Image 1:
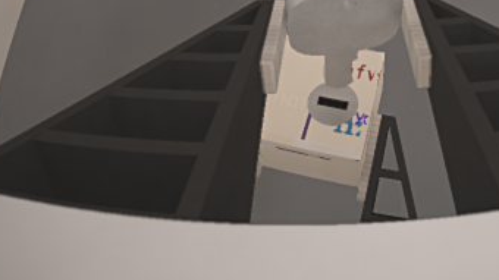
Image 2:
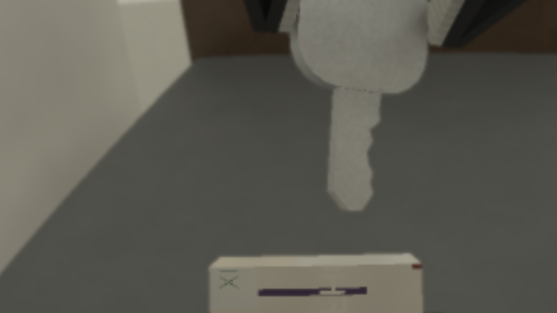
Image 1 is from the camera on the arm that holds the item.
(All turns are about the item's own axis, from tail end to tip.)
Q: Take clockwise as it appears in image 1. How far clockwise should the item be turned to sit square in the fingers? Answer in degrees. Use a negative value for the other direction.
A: 9
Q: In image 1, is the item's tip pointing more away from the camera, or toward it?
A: Away
